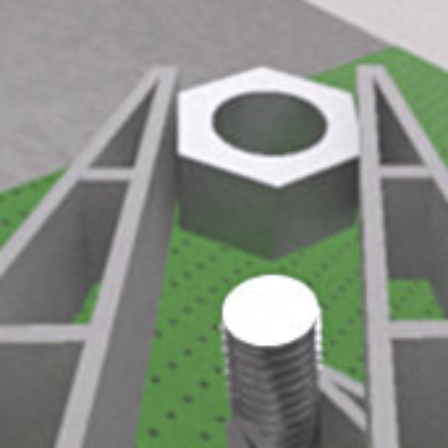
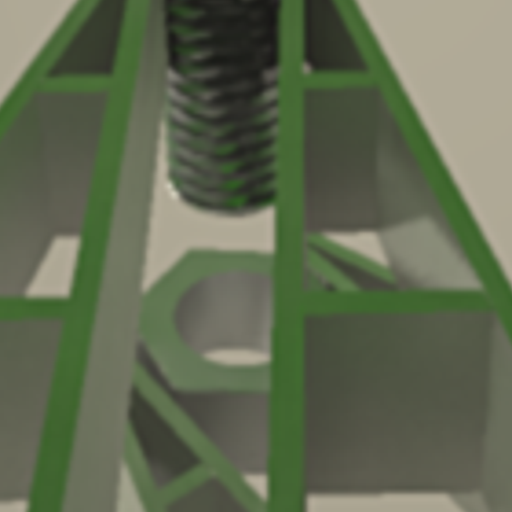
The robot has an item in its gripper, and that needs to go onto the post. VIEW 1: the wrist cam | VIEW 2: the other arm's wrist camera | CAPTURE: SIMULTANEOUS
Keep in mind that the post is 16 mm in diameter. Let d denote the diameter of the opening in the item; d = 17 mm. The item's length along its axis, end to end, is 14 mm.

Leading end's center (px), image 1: [264, 196]
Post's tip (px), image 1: [270, 309]
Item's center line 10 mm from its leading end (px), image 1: [268, 142]
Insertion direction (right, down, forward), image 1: [0.00, 0.86, 0.51]
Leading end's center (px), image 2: [240, 316]
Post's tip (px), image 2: [234, 176]
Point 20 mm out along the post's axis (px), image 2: [240, 300]
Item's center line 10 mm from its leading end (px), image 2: [236, 375]
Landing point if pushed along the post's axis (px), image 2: [233, 175]
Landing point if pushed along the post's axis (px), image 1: [270, 308]
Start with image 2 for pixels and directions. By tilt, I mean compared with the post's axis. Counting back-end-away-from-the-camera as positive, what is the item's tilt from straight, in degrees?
-2 degrees
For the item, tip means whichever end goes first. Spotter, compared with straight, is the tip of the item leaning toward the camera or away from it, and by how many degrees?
Away from the camera, 2°
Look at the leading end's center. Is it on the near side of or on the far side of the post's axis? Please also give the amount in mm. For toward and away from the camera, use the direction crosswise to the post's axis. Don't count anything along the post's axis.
0 mm
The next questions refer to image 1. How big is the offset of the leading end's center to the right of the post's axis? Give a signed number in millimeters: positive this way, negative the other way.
0
